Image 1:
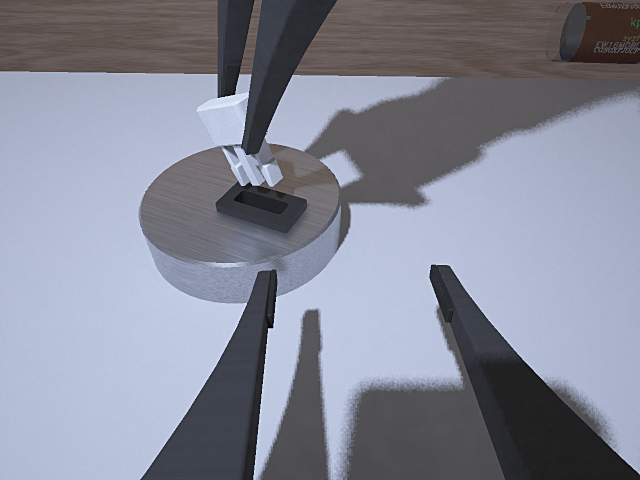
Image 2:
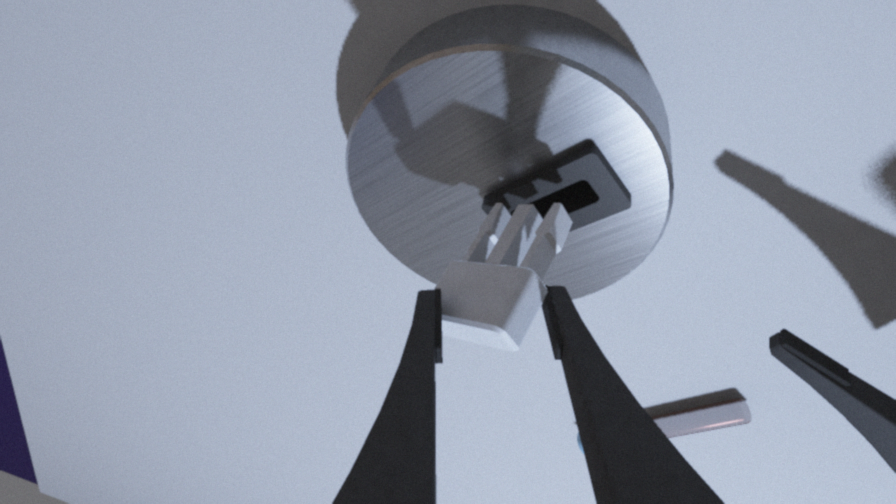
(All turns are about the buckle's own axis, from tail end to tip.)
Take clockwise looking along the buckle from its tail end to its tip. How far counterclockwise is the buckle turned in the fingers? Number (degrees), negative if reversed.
36

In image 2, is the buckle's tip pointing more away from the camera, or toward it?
away

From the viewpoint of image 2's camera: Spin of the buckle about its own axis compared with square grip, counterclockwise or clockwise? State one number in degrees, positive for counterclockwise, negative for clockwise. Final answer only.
36

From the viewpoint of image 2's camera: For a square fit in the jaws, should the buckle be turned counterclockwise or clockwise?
clockwise
